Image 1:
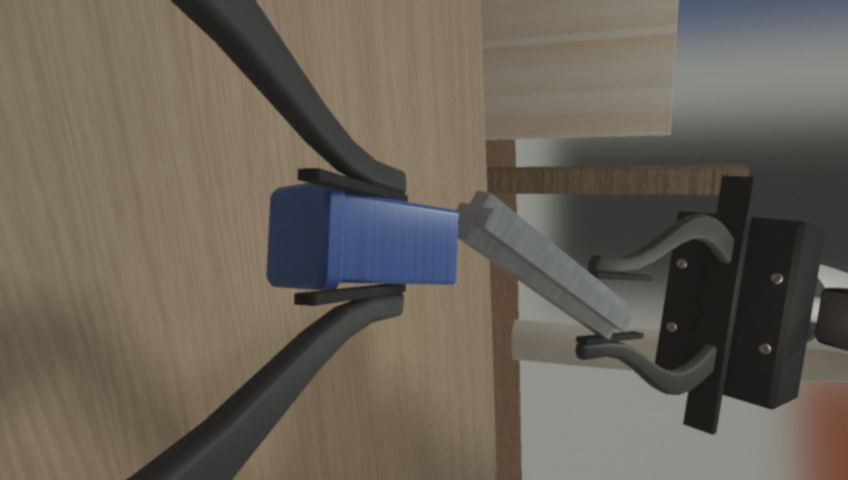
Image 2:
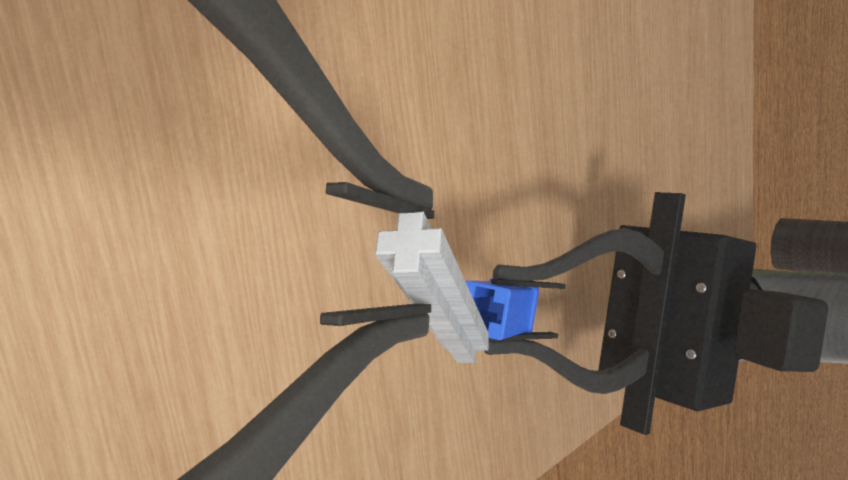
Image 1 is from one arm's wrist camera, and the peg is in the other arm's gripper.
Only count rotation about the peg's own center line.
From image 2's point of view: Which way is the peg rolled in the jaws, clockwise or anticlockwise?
Anticlockwise
